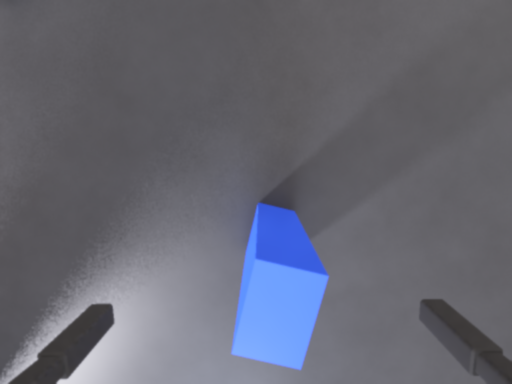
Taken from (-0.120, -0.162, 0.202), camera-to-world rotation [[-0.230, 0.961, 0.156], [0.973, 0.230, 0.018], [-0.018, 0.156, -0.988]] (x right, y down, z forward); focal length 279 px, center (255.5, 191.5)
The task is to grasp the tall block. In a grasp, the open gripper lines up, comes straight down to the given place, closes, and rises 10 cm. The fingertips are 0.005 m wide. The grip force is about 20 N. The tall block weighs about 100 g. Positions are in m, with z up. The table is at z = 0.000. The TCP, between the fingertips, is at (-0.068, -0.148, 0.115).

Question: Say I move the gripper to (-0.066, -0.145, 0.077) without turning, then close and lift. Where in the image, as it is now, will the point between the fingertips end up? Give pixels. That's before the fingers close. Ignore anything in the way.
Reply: (268, 269)

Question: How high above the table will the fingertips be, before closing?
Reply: 0.077 m

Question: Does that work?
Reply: Yes.

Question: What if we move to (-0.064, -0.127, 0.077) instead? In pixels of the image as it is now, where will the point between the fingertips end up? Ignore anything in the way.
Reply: (304, 282)

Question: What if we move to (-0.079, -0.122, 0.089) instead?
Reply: (330, 266)

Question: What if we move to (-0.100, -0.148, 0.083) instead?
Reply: (281, 202)

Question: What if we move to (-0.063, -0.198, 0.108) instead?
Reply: (126, 280)

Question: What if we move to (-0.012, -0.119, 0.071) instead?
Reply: (291, 370)

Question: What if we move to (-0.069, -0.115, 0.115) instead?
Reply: (360, 332)
